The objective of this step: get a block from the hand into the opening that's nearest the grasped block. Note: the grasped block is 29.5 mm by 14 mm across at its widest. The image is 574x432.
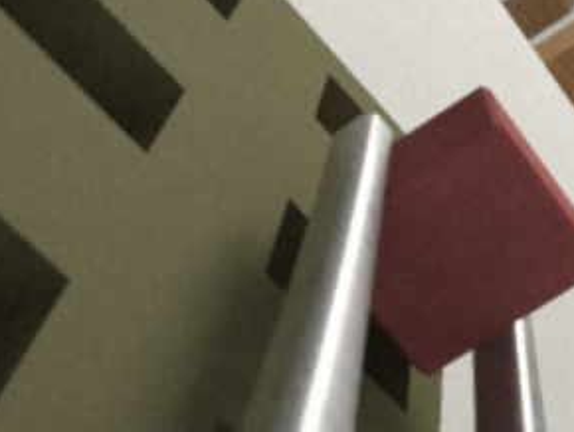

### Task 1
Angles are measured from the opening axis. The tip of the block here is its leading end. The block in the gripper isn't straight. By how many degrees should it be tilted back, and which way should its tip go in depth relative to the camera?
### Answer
10°, tip away from the camera
